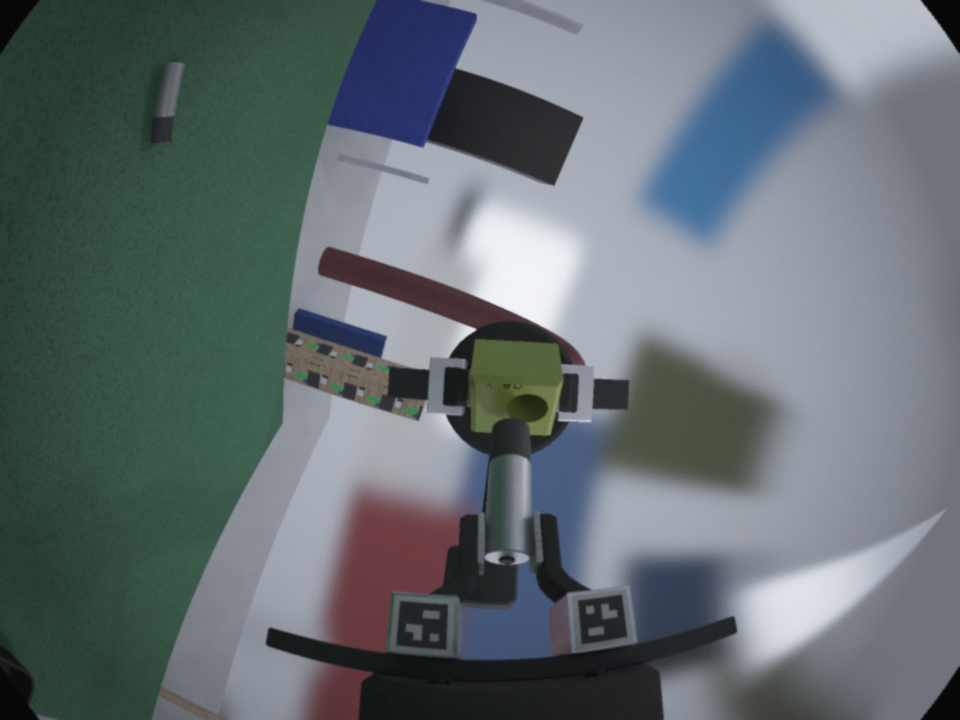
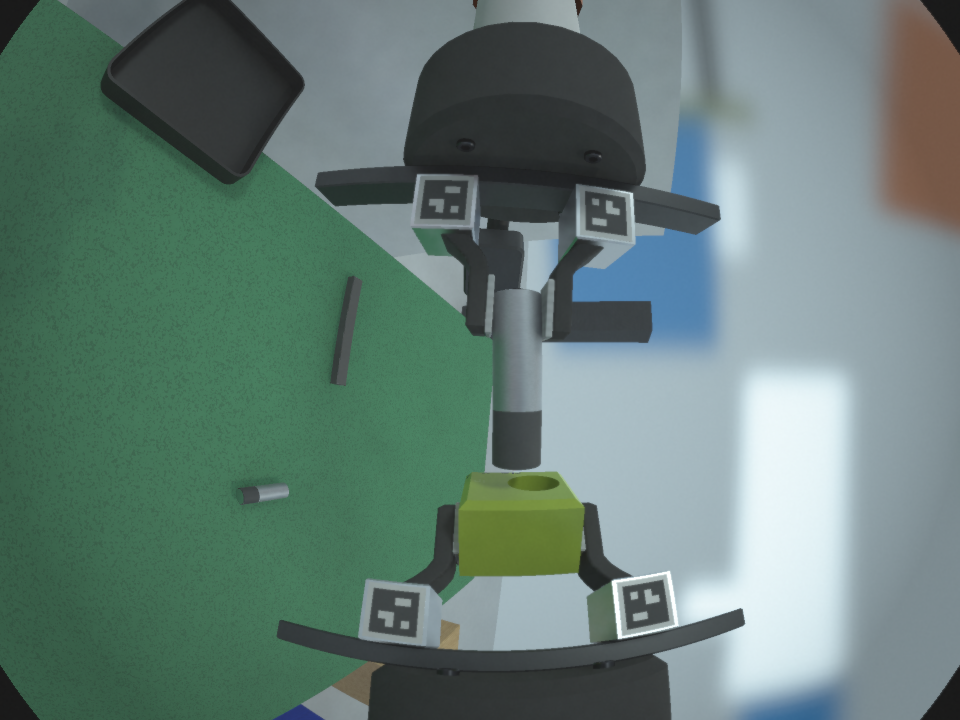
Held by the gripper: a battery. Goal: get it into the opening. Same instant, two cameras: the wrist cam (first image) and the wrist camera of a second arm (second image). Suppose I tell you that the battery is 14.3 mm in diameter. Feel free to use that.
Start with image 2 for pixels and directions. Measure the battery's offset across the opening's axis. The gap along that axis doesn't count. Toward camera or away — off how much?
5 mm toward the camera.

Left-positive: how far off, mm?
5 mm
